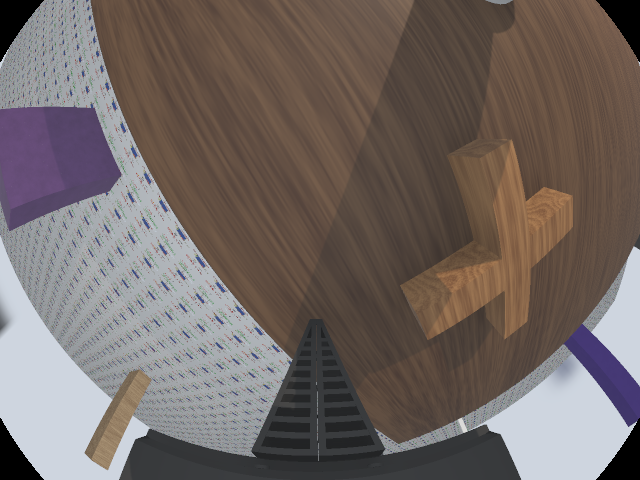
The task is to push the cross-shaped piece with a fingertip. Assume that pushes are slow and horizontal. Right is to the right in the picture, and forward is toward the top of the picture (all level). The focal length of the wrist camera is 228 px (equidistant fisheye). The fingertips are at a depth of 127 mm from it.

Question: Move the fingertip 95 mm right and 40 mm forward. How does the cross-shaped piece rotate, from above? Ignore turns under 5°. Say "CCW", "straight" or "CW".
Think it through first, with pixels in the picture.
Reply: The push goes from [316, 328] to [474, 262].
In the picture, it goes mostly right.
The center of mass is at [503, 254]. Projected to the push's height, it's at [497, 250].
The push's line passes through the center of mass.
Pushing right, through the center of mass, slides it with almost no turn.
Answer: straight
